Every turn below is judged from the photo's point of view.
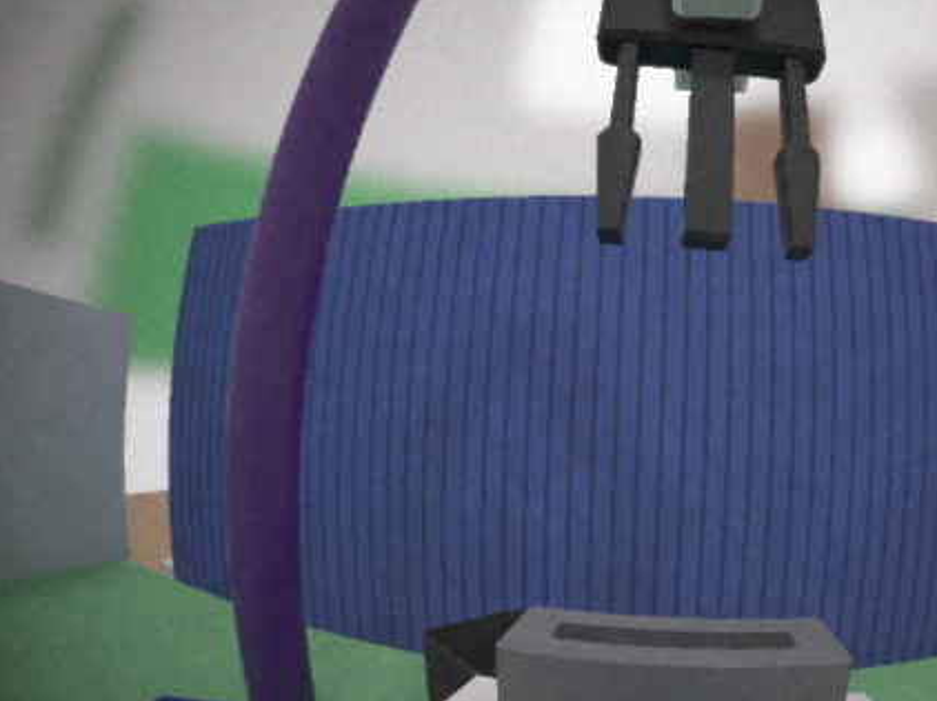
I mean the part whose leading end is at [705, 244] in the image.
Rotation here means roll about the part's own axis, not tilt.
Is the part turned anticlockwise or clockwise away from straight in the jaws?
Clockwise
